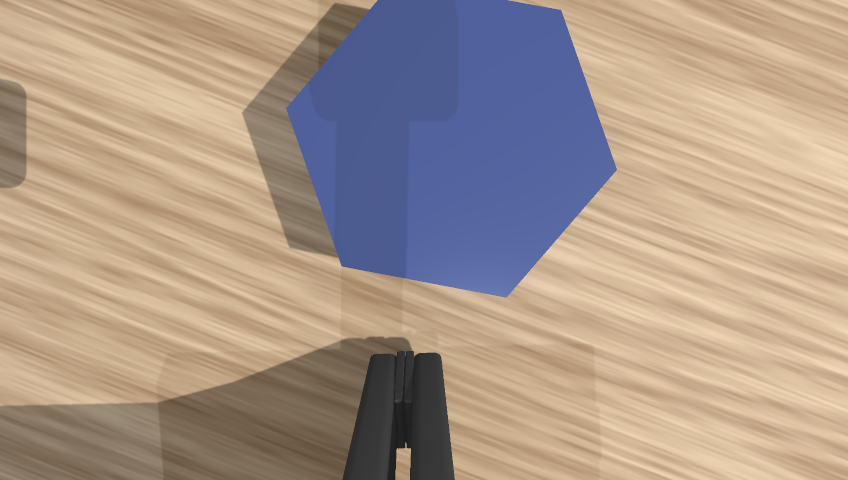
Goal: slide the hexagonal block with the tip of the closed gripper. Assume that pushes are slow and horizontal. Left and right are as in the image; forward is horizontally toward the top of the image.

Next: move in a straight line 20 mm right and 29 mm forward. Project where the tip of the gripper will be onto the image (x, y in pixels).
(491, 246)

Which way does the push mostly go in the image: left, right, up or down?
up

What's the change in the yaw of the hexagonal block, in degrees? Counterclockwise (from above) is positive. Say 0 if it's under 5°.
18
